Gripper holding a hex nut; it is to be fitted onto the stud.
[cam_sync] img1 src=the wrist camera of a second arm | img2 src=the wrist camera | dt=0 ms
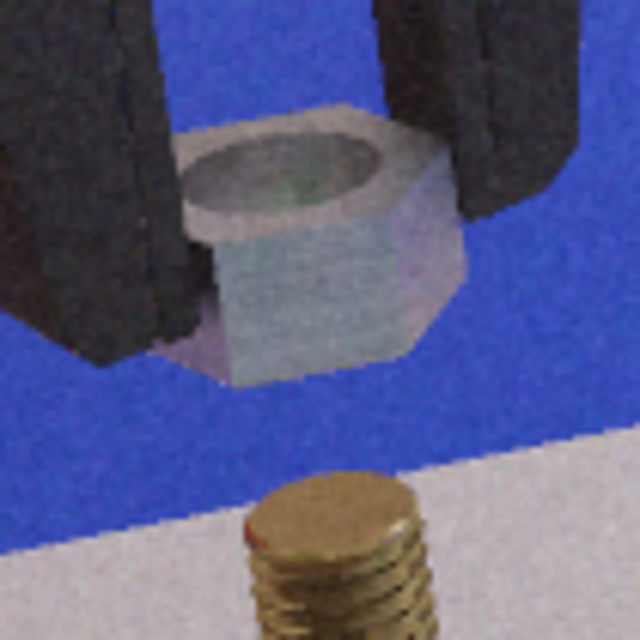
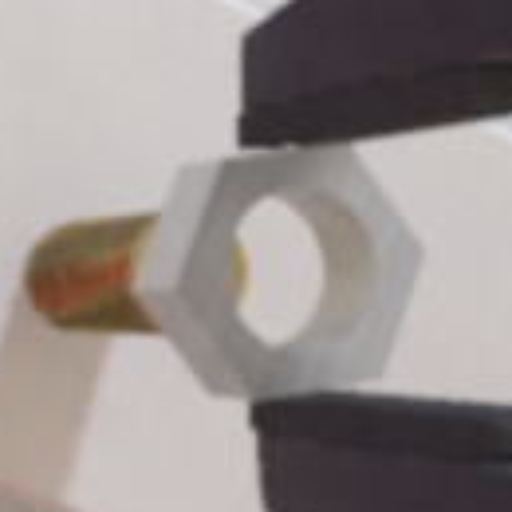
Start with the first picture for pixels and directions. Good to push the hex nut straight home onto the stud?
Yes. It's lined up and straight, so push it straight on.
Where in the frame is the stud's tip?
(330,509)
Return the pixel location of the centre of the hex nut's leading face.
(299,315)
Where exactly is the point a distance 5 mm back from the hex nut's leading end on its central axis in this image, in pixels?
(284,210)
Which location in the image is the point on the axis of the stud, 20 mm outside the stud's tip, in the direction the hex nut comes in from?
(270,92)
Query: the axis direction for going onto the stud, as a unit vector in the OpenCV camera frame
[0.09, 0.95, 0.31]
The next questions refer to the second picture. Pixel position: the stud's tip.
(190,272)
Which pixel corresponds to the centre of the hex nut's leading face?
(252,271)
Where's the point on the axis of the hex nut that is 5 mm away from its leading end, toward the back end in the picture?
(289,270)
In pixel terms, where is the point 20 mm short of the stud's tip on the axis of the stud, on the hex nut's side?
(334,266)
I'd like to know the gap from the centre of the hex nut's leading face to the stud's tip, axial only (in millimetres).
9.5 mm
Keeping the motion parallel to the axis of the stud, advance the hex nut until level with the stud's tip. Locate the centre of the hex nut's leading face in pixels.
(190,274)
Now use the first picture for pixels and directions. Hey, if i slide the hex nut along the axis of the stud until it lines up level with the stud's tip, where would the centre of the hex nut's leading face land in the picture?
(327,510)
